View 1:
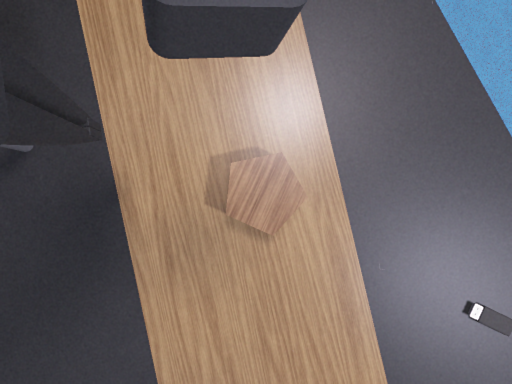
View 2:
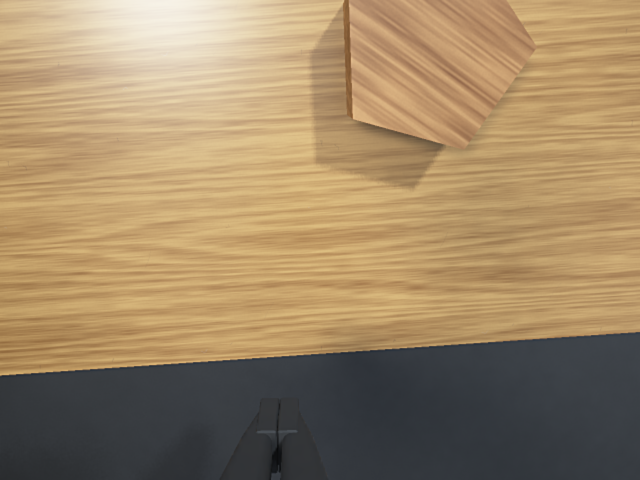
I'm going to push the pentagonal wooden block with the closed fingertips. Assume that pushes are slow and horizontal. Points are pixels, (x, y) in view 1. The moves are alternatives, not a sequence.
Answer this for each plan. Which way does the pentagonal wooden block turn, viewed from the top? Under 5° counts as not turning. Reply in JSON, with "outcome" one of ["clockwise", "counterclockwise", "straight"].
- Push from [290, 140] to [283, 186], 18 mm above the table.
{"outcome": "clockwise"}
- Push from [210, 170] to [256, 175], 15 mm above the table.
{"outcome": "clockwise"}
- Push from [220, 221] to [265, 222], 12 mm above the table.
{"outcome": "counterclockwise"}
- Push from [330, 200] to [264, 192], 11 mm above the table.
{"outcome": "straight"}
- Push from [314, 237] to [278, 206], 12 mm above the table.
{"outcome": "straight"}
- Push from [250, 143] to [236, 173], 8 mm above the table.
{"outcome": "counterclockwise"}
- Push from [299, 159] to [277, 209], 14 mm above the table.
{"outcome": "clockwise"}
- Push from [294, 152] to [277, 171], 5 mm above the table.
{"outcome": "straight"}
